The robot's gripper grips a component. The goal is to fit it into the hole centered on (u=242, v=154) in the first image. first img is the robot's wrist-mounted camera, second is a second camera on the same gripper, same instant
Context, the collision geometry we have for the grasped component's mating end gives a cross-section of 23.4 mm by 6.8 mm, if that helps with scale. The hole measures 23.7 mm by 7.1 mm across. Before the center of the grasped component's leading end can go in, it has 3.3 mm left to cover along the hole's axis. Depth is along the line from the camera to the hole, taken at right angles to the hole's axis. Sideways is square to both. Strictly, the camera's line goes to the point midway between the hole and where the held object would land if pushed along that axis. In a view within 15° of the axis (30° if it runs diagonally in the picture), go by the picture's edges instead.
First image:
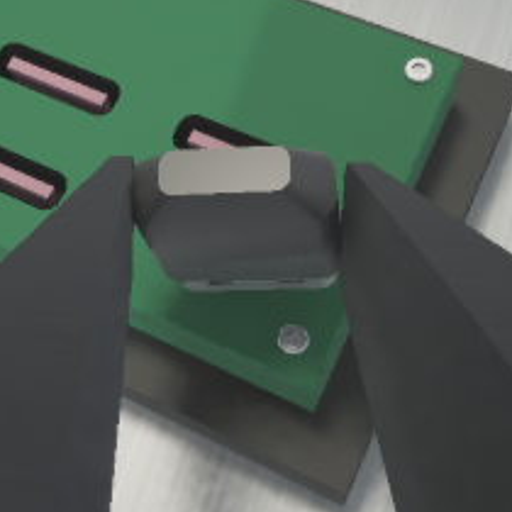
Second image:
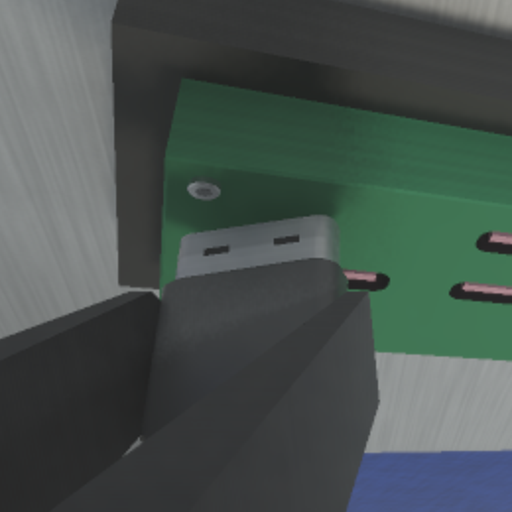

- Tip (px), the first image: [257, 268]
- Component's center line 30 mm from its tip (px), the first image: [232, 195]
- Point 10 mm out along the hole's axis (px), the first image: [238, 126]
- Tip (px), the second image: [261, 234]
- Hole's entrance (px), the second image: [320, 276]
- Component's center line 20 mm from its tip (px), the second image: [252, 349]
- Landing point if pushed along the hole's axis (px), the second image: [264, 217]
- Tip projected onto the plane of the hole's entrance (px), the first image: [259, 275]
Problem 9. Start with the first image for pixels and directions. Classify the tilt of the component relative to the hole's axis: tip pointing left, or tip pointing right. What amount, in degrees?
Right, 3.3°
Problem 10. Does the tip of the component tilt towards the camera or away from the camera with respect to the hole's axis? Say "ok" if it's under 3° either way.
ok
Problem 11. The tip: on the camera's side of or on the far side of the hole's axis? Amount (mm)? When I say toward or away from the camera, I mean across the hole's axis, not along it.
Camera's side, 20.4 mm
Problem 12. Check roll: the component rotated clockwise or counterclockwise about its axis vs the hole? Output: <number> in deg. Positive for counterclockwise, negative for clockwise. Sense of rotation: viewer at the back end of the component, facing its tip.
25.4
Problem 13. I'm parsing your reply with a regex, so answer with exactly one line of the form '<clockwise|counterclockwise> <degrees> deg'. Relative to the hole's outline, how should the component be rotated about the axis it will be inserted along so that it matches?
clockwise 25.4 deg
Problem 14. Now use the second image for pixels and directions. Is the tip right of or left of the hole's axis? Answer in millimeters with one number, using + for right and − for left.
-9.8
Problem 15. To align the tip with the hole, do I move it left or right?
Right
